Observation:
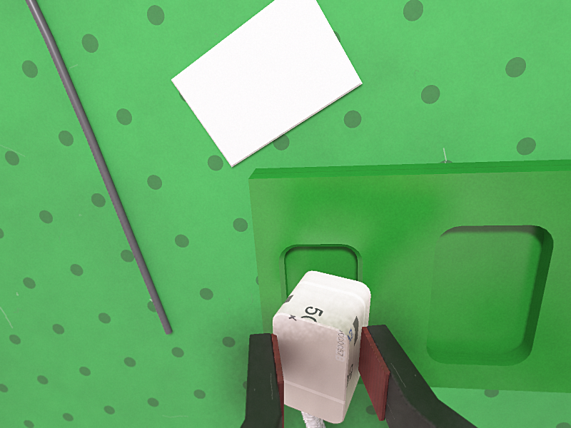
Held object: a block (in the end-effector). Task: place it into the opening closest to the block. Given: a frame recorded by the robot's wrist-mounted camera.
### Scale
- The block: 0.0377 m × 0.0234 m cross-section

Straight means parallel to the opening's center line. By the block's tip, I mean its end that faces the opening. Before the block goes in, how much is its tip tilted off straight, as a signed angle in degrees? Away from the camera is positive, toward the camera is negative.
-3°
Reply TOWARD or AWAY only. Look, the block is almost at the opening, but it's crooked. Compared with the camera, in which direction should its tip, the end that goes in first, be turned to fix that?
AWAY
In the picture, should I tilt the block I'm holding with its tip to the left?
Yes
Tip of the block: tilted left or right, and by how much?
Right by 18°
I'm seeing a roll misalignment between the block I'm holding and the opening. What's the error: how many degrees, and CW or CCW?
4° CW
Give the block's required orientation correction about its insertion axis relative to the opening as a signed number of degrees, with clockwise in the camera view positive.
-4°
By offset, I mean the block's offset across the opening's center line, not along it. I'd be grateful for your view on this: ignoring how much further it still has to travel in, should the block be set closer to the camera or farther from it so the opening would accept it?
closer
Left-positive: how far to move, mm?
5.0 mm
